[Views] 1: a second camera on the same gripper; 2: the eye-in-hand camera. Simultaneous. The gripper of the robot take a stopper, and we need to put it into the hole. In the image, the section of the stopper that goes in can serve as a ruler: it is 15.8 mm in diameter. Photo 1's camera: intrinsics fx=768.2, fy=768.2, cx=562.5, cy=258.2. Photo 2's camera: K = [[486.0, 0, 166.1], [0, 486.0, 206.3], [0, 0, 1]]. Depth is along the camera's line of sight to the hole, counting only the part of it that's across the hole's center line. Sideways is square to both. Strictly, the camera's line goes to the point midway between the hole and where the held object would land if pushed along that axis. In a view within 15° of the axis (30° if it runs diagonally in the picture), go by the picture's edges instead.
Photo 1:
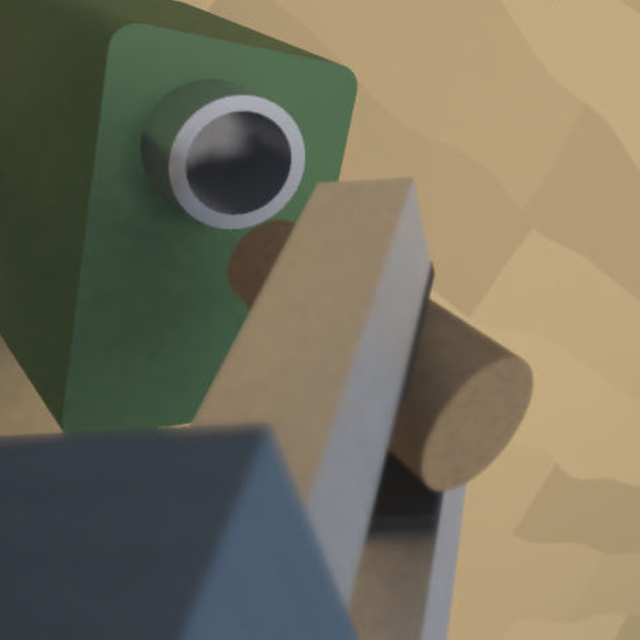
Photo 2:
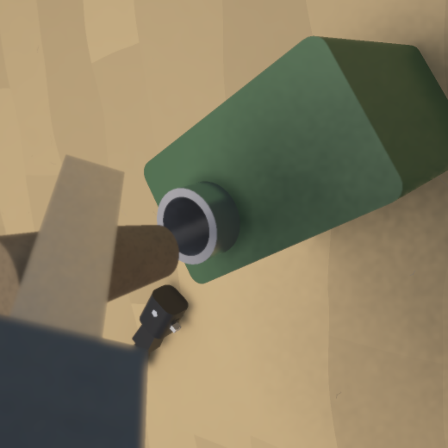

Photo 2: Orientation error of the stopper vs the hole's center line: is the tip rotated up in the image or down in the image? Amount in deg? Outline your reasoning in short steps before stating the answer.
Tip at [158, 251]
30 mm back along its center line: [47, 275]
If it were straight, that would be at [46, 295]
The difference has a component of 18.5 px up in the image
At about 5.49 px/mm, that's 18.5 / 5.49 = 3.4 mm
Its rear end leans asin(3.4 / 30) = 7° that way, so its tip points down in the image
Answer: down, 7°
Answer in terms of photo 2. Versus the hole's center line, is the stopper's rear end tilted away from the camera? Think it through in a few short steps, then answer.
Tip at [158, 251]
30 mm back along its center line: [47, 275]
If it were straight, that would be at [46, 295]
The difference has a component of 5.9 px toward the camera
At about 2.79 px/mm, that's 5.9 / 2.79 = 2.1 mm
Its rear end leans asin(2.1 / 30) = 4° that way, so its tip points away from the camera
Answer: no
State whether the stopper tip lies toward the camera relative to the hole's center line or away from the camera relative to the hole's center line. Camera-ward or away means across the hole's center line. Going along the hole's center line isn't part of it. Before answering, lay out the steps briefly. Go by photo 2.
Photo 2: tip at [158, 251], hole at [185, 226]
Photo 1: tip at [269, 260], hole at [241, 164]
Let g be the gap along the axis, d the offset away from photo 2's camera, and s the offset downward in photo 2
s ≈ 3.3 mm
In photo 2 it looks 7.6 mm out along the axis: 0.69 g + 0.73 d - 0.01 s = 7.6
In photo 1 it looks 9.0 mm across the axis (down is positive): -0.94 d + 0.34 s = 9.0
Solving: g = 19.9 mm, d = -8.4 mm
Answer: toward
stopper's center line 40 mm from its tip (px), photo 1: [476, 420]
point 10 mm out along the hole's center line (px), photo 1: [273, 184]
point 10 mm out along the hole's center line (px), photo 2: [159, 235]
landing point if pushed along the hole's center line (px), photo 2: [211, 230]
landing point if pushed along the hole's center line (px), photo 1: [205, 212]
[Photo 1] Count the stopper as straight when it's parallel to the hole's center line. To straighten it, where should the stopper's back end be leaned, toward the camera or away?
It should be leaned toward the camera.
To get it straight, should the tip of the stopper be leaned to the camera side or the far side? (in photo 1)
Lean it 8° to the far side.
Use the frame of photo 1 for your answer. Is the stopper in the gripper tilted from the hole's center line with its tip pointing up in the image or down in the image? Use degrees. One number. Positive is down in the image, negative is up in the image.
-1
